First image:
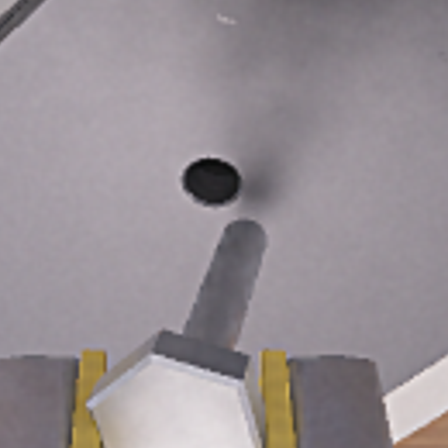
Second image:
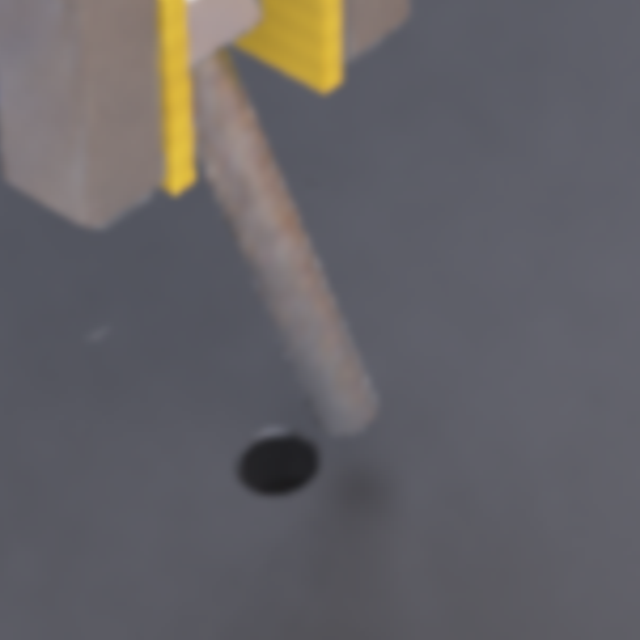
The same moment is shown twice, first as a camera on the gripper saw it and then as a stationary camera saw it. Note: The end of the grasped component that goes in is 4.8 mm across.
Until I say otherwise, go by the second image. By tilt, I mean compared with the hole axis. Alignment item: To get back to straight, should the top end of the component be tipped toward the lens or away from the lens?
The top end should be tipped 11.4° toward the lens.
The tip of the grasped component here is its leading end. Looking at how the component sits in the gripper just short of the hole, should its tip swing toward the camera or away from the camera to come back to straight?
Its tip should swing 11.4° away from the camera.
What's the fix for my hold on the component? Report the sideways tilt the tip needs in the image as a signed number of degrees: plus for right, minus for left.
-10.5°
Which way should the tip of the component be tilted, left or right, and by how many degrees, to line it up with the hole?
Left, 10.5 degrees
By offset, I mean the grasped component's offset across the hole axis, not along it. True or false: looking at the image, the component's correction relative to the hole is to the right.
False
